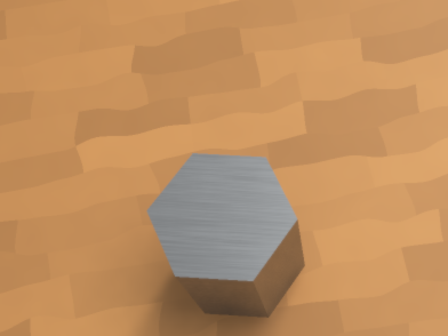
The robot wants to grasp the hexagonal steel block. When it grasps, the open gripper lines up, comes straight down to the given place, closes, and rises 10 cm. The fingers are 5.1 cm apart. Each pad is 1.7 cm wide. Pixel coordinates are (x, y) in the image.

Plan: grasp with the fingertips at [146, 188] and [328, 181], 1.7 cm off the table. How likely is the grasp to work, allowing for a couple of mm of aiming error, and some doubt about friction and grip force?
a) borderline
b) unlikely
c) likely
a
